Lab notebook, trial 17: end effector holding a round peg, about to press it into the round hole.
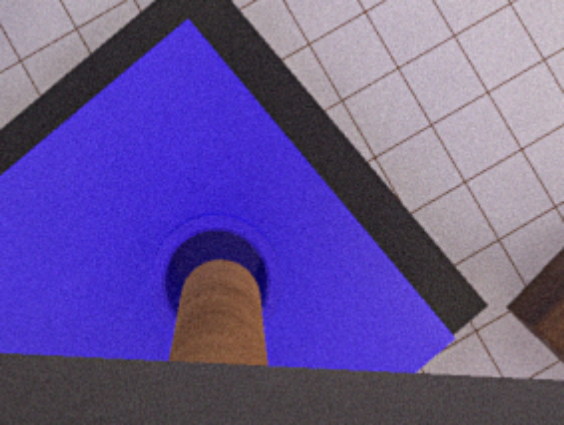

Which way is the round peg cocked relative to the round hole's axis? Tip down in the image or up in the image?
up

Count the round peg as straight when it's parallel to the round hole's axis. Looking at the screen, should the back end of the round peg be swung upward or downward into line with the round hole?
upward

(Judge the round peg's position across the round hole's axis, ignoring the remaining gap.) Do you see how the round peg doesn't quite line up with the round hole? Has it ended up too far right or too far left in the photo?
It's ended up too far right.

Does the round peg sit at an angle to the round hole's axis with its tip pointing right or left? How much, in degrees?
0.4° right

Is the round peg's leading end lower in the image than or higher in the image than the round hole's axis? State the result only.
lower

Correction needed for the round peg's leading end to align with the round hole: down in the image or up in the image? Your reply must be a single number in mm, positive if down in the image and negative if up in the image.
-2

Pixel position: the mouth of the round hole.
(216, 282)

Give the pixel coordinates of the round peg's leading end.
(220, 299)

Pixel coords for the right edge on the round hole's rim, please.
(267, 282)

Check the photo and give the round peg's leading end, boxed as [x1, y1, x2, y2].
[181, 259, 260, 339]

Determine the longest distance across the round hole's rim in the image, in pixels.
103

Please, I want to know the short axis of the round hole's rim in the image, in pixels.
101

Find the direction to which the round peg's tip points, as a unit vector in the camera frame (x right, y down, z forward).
[0.03, 0.04, 1.00]

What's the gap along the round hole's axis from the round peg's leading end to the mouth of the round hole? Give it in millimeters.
Unclear when looking along the axis: probably 0 to 20 mm. A side view would help.

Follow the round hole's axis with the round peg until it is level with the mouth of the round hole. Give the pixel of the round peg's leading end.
(220, 298)

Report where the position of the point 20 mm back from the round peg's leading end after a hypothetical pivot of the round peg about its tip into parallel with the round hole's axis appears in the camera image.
(220, 322)
